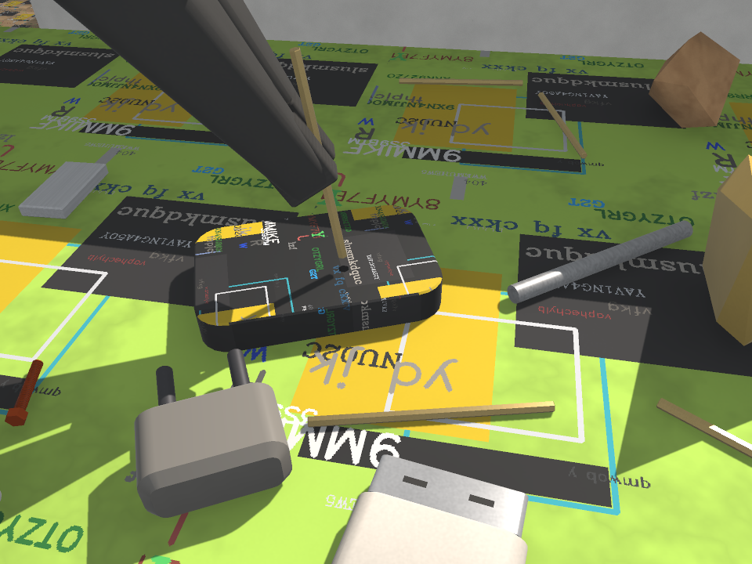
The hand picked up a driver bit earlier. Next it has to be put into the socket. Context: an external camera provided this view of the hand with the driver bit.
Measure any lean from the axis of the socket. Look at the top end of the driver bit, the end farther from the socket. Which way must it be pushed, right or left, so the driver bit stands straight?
Right
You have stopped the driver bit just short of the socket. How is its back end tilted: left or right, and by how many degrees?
Left, 7°
